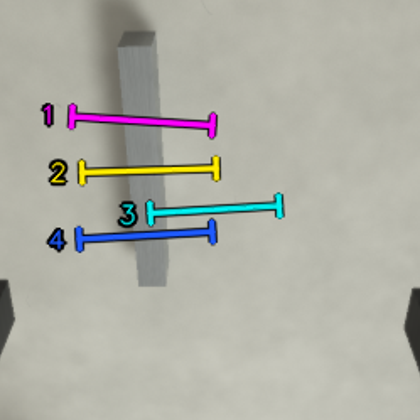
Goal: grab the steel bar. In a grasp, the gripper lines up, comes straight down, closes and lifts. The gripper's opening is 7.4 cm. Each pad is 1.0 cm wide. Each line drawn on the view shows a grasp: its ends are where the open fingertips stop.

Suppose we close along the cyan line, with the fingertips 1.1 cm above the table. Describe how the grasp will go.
A finger hits the steel bar on the way in.
